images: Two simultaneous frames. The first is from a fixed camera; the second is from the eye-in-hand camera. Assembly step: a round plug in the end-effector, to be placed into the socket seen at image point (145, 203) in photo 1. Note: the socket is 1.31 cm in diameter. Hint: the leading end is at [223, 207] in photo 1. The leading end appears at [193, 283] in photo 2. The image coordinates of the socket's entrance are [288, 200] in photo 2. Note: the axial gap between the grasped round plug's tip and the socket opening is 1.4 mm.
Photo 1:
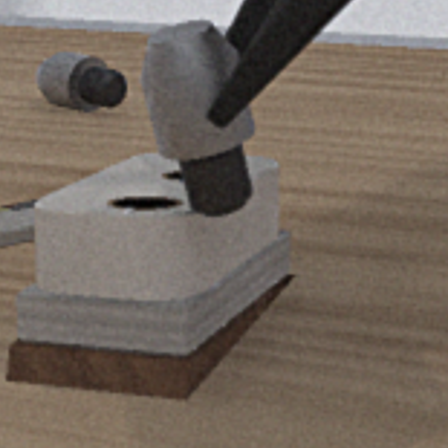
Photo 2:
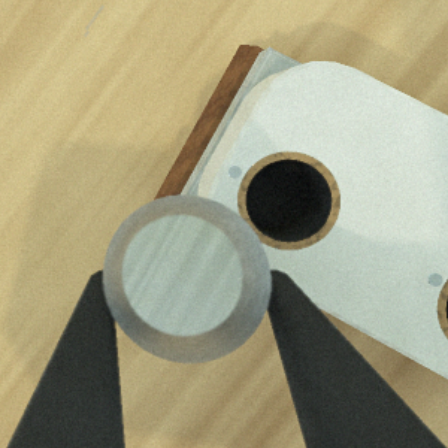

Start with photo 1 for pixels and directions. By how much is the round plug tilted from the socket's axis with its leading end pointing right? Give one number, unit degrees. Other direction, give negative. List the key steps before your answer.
Leading end at [223, 207]
30 mm back along its center line: [187, 61]
If it were straight, that would be at [225, 51]
The difference has a component of 38.8 px left
At about 5.35 px/mm, that's 38.8 / 5.35 = 7.3 mm
Its tail end leans asin(7.3 / 30) = 14° that way, so its leading end points right
=> 14

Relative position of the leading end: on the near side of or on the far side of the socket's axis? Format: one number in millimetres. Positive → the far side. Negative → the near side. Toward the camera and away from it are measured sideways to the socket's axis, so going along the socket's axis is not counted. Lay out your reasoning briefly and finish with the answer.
Photo 1: leading end at [223, 207], socket at [145, 203]
Photo 2: leading end at [193, 283], socket at [288, 200]
Let g be the gap along the axis, d the offset away from photo 1's camera, and s the offset to the right in photo 1
s ≈ 15.5 mm
In photo 1 it looks -0.9 mm out along the axis: 0.98 g + 0.19 d = -0.9
In photo 2 it looks -6.4 mm out along the axis: 0.25 g + 0.93 d + 0.28 s = -6.4
Solving: g = 1.4 mm, d = -11.9 mm
=> -11.9

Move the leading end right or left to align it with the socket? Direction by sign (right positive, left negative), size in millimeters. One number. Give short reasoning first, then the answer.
Leading end at [223, 207], socket at [145, 203]
Gap along the axis ≈ 1.4 mm
Pushed straight in, it lands at [223, 214]
Its miss has a component of 78.6 px right
Scale that way ≈ 5.09 px/mm
Offset = 78.6 / 5.09 = 15.4 mm
=> -15.4

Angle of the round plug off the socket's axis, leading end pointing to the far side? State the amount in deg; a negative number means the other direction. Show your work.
If it were straight, the round plug would be seen about 79° from end-on
It's seen about 70° from end-on
Its tail end leans 79 - 70 = 9° to the near side, so its leading end points to the far side
=> 9
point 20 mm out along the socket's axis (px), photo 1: [145, 103]
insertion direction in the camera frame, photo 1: [0.02, 0.96, 0.26]
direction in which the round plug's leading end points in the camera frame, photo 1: [0.27, 0.88, 0.39]
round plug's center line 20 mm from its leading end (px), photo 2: [187, 279]
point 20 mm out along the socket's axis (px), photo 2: [326, 220]
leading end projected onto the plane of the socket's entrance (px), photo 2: [192, 280]

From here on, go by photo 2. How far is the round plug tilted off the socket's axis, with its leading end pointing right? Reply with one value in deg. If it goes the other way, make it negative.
7
